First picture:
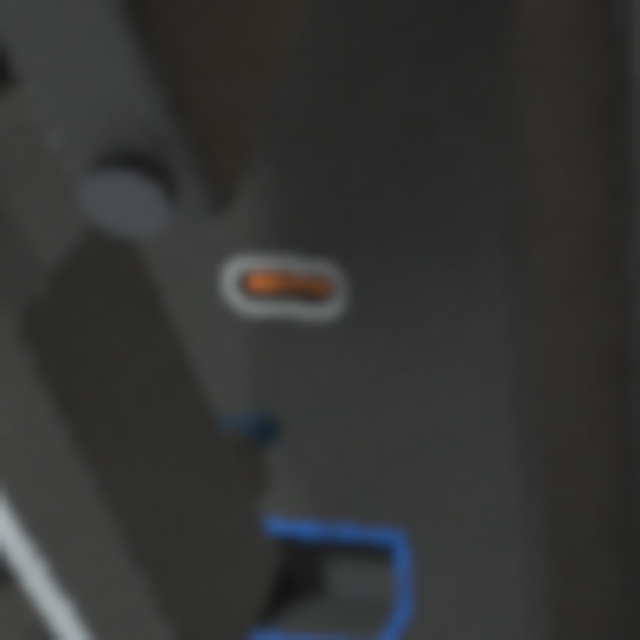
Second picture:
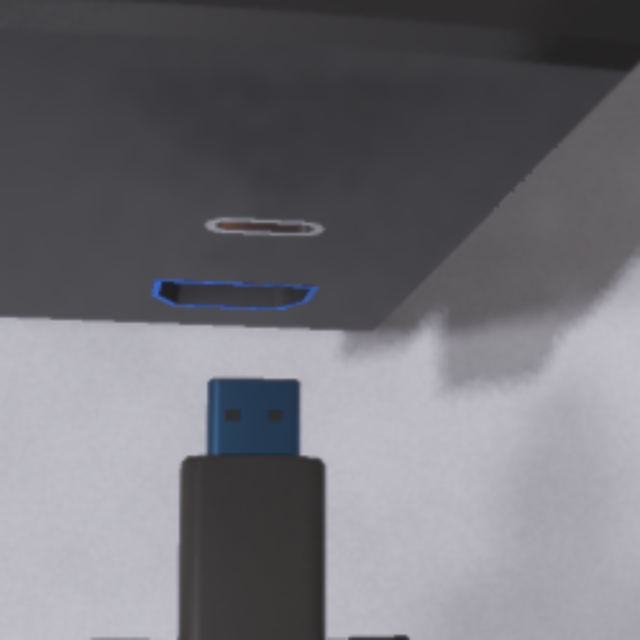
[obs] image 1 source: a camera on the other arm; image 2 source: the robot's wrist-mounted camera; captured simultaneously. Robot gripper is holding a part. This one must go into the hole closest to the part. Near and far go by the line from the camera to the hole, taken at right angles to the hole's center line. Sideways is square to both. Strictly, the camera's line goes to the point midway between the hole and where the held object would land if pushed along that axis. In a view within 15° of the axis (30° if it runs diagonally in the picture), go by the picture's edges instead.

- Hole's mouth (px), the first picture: (285, 287)
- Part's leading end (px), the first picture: (231, 430)
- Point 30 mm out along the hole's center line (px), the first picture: (113, 433)
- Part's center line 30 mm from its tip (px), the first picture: (48, 599)
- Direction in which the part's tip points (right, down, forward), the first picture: [0.40, -0.45, 0.80]
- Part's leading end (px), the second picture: (254, 380)
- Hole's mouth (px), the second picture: (264, 226)
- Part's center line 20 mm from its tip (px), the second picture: (251, 608)
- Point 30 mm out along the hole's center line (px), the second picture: (261, 582)
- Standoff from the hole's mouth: 12.0 mm
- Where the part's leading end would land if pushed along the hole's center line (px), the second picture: (255, 248)
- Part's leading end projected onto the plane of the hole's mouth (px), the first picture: (294, 372)
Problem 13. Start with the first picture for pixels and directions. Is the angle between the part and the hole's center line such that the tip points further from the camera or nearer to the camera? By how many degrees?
0.0°
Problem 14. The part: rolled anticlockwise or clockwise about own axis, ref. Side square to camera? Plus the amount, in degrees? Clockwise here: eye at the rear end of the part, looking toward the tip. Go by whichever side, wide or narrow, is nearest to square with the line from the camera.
Clockwise, 34.4°
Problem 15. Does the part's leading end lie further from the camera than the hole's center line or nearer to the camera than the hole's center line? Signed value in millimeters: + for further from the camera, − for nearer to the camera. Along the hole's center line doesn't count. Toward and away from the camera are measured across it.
4.4
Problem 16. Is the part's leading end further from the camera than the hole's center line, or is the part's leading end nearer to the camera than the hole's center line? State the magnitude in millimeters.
Further, 4.4 mm
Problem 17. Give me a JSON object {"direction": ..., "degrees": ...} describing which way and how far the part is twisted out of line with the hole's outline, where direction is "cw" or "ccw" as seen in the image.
{"direction": "ccw", "degrees": 7.1}
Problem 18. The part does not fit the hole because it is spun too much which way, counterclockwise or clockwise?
counterclockwise
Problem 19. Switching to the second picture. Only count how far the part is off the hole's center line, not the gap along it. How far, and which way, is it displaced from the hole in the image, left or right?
0.8 mm left
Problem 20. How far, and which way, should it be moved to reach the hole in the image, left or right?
0.8 mm right
